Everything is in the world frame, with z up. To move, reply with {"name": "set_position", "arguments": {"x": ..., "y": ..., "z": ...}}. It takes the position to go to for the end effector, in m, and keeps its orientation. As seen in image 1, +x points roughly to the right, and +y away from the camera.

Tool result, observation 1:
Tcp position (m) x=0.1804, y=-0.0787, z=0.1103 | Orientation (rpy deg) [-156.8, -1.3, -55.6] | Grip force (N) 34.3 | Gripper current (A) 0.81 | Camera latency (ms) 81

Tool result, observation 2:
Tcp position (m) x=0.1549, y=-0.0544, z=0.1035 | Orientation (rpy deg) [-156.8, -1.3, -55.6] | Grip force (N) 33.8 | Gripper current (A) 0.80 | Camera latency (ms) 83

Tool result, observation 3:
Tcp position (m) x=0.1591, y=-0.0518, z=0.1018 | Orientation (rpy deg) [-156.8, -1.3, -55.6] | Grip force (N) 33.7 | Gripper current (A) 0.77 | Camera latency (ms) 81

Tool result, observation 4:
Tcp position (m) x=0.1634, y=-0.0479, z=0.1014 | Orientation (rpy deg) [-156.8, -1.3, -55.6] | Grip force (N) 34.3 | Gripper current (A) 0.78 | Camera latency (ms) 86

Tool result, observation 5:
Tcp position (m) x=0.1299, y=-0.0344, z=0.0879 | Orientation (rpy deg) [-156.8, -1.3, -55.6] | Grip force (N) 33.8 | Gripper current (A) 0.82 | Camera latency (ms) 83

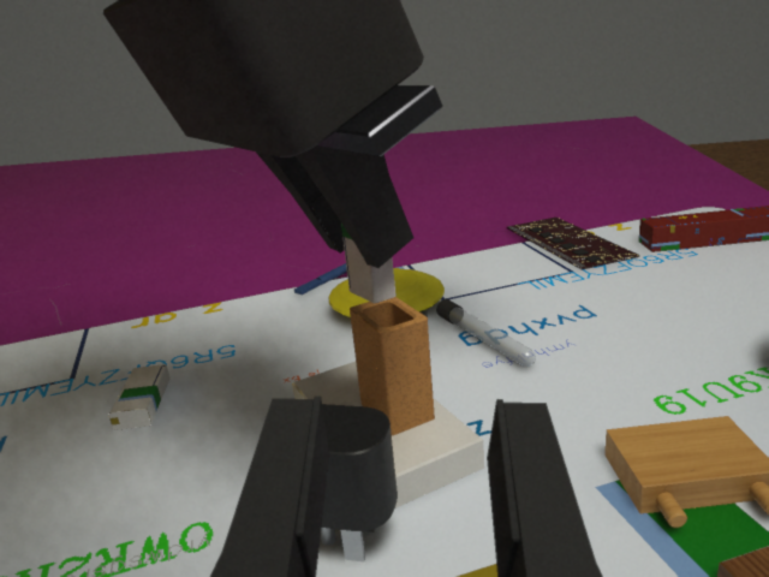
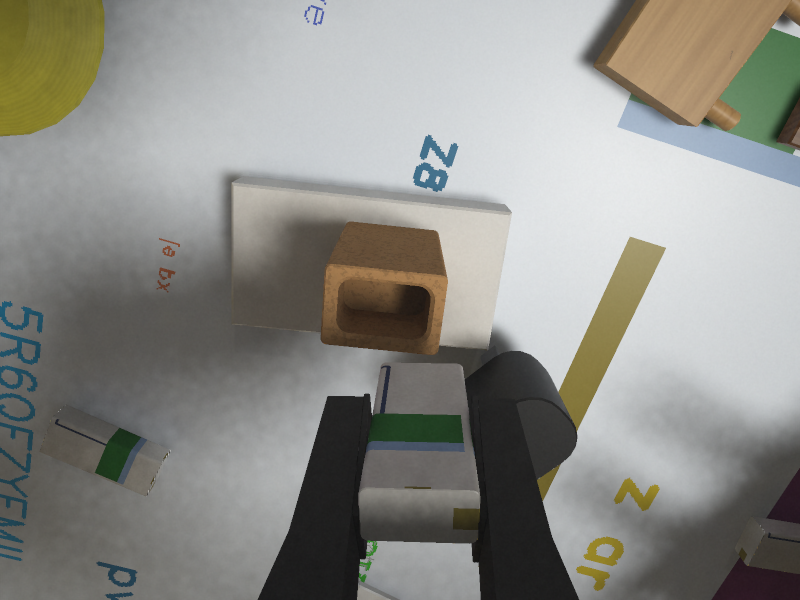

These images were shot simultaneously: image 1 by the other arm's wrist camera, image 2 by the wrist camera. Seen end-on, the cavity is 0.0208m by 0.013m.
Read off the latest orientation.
[-156.8, -1.3, -55.6]
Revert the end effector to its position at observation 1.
{"name": "set_position", "arguments": {"x": 0.1804, "y": -0.0787, "z": 0.1103}}
